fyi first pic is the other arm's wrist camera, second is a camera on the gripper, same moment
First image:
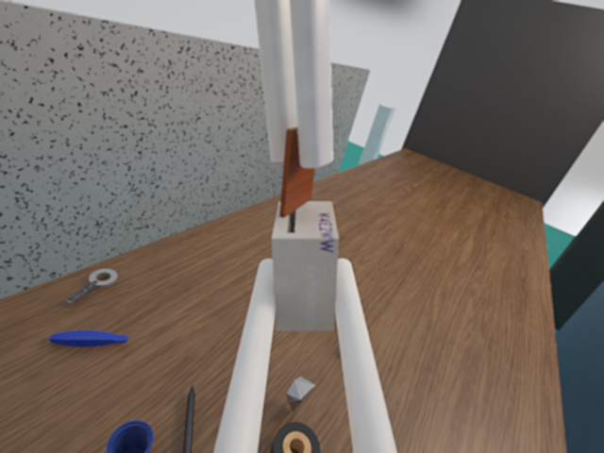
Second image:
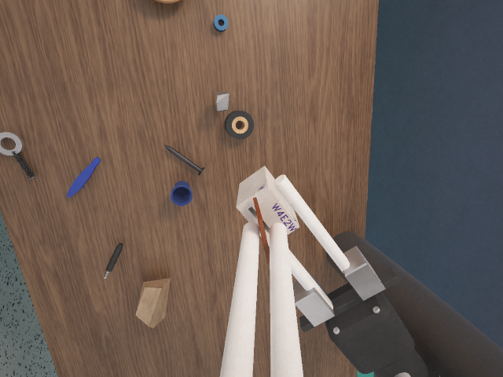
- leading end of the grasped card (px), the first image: (296, 207)
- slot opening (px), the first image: (292, 218)
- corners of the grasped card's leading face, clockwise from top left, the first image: (279, 217), (306, 198), (311, 200), (283, 218)
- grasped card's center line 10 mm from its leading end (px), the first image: (298, 184)
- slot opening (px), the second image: (262, 222)
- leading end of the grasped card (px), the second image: (258, 215)
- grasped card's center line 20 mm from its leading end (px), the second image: (262, 231)
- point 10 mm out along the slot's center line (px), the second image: (262, 230)
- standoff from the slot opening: 2.0 mm
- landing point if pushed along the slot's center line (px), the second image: (258, 214)
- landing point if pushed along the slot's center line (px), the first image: (296, 212)

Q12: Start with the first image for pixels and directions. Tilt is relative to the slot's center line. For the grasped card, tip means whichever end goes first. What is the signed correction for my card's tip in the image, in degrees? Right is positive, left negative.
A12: 6°

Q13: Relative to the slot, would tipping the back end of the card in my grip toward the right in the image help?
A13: No

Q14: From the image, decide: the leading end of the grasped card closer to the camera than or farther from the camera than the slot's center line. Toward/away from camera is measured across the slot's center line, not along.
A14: farther

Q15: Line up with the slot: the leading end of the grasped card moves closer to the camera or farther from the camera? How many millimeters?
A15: 5.6 mm closer

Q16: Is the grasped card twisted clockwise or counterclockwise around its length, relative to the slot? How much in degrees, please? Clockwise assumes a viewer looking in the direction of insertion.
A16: 26° clockwise

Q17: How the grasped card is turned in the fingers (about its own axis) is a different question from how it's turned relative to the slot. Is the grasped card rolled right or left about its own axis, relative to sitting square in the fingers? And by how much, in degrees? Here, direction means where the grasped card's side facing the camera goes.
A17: 12° right
